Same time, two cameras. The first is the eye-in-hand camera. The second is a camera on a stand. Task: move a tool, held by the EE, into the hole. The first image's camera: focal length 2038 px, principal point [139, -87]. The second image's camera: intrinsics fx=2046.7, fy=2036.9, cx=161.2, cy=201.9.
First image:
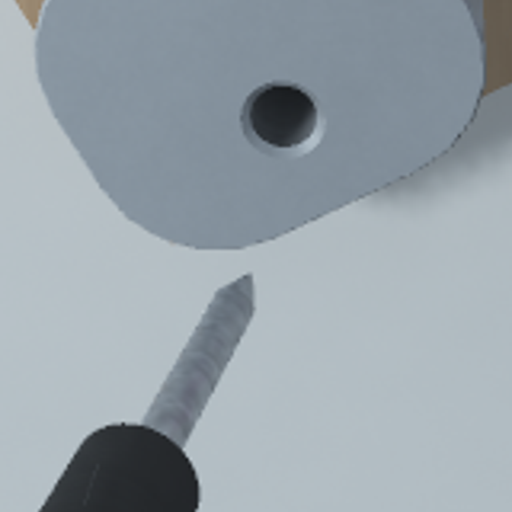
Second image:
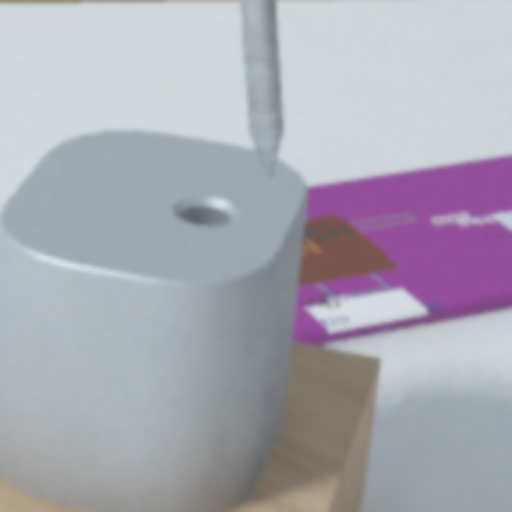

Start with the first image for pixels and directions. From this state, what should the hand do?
Tilt the tool's back end 10° to the right, pivoting on its tip. Shift the tool 11 mm nearer to the camera. Then guide it straight in.
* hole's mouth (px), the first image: [283, 120]
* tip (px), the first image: [250, 276]
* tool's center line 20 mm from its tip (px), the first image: [188, 386]
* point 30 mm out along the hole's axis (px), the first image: [257, 285]
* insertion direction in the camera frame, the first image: [0.13, -0.33, 0.93]
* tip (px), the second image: [269, 176]
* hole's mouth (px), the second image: [206, 211]
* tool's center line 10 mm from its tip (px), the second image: [264, 96]
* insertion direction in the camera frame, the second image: [-0.07, 0.90, 0.43]
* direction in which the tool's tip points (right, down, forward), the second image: [0.08, 0.86, 0.51]
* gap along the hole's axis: 9 mm
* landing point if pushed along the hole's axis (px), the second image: [262, 251]
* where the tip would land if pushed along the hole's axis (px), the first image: [258, 226]

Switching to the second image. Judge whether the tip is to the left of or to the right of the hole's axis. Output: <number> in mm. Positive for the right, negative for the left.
+7

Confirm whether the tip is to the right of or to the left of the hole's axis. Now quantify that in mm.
7 mm right
